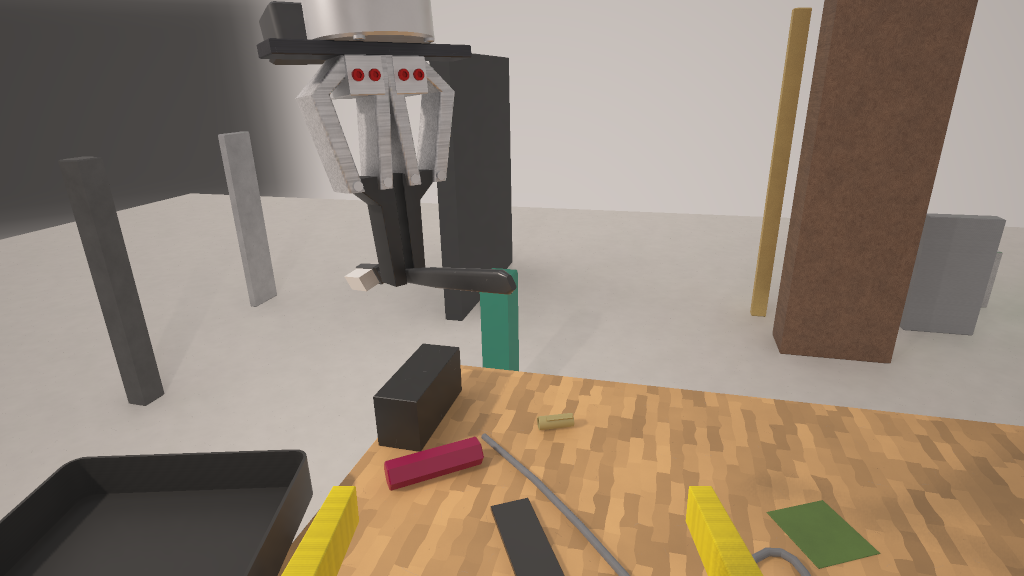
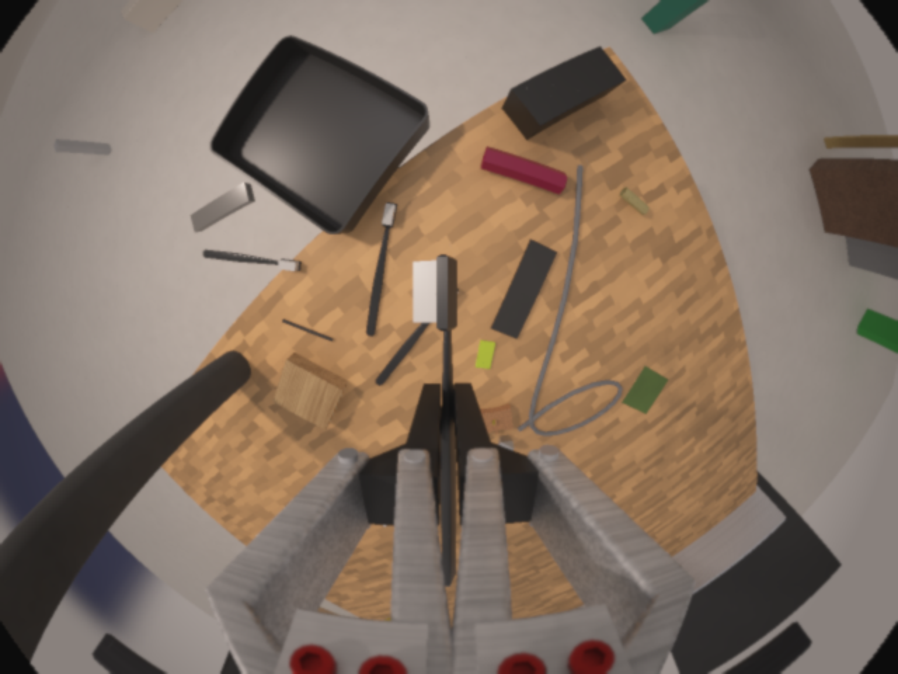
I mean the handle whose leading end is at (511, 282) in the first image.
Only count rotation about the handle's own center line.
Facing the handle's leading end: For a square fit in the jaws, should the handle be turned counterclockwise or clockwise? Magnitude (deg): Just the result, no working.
clockwise, 19 degrees
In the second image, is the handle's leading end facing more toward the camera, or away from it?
away
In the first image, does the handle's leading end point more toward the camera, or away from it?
toward
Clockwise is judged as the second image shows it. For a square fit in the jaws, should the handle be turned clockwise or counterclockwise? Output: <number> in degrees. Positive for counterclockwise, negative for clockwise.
19
